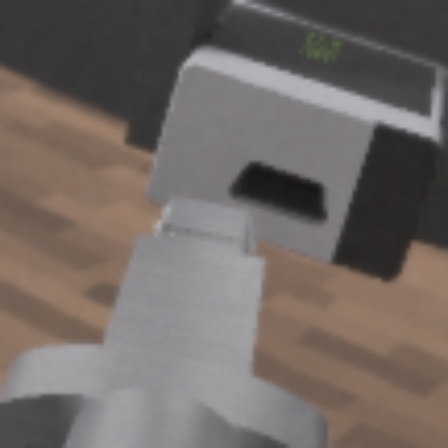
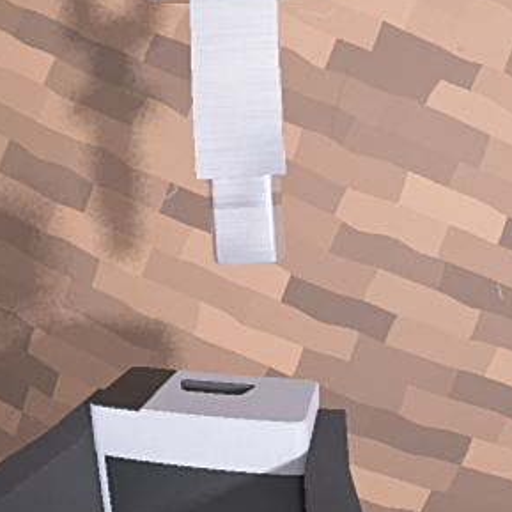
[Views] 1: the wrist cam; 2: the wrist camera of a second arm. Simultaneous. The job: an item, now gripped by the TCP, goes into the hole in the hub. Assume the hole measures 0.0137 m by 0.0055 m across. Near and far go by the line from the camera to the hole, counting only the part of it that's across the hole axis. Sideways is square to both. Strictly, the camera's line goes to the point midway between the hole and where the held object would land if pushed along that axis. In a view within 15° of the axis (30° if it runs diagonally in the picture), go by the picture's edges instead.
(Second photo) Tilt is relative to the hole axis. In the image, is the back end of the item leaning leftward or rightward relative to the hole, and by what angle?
Leftward, 4.6°

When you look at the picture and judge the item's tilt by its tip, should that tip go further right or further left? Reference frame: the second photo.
The tip should go further left.

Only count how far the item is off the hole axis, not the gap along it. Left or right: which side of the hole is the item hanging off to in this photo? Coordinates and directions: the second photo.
right

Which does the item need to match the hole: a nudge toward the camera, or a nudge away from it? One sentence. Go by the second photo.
It needs a nudge away from the camera.

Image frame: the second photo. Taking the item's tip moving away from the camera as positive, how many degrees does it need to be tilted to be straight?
2.7°

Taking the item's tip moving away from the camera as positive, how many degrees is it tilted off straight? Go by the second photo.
-2.7°

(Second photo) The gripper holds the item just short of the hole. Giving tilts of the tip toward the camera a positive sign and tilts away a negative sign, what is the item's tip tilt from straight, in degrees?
+2.7°
